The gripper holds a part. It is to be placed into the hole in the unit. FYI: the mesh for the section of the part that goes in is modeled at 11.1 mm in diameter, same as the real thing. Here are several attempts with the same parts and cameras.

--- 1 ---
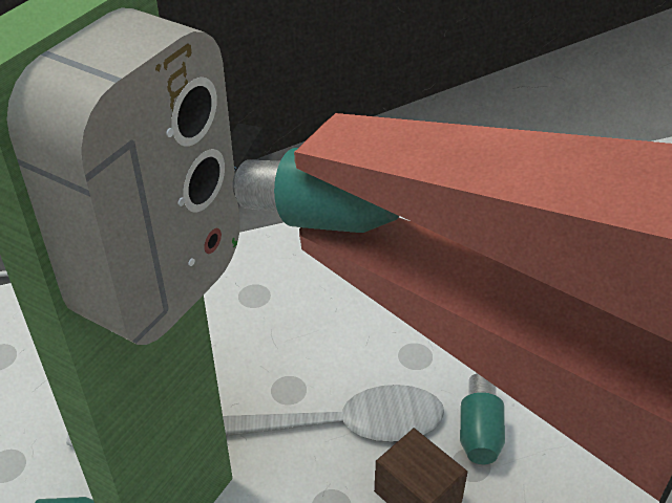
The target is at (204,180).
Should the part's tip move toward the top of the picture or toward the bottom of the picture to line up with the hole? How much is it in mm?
down, 3 mm
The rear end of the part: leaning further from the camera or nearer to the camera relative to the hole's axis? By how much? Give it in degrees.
nearer, 6 deg
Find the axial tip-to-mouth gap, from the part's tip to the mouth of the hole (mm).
11 mm

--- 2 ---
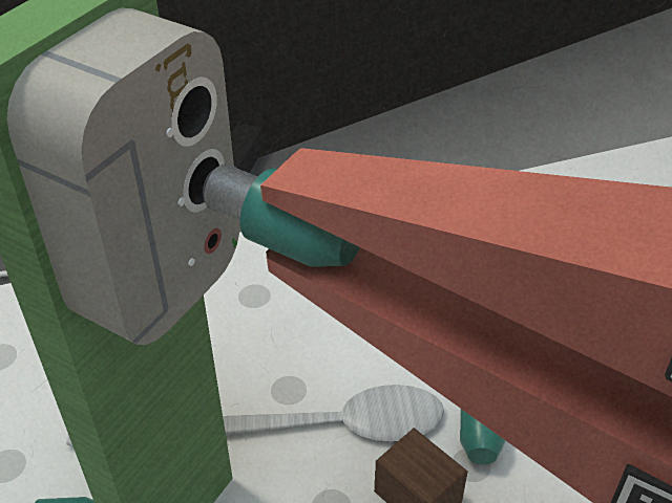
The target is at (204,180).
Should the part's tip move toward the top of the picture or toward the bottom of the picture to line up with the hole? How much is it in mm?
0 mm
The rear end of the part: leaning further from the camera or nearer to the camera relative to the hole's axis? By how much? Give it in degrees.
0 deg
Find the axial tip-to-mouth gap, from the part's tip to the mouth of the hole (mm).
3 mm

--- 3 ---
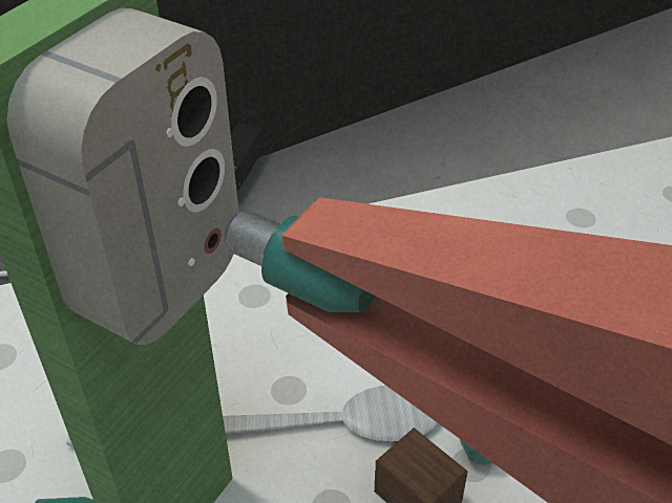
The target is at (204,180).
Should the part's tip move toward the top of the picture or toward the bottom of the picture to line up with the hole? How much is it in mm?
up, 8 mm
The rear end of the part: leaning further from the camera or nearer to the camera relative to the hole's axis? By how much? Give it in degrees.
further, 1 deg
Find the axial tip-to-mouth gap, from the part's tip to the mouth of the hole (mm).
7 mm
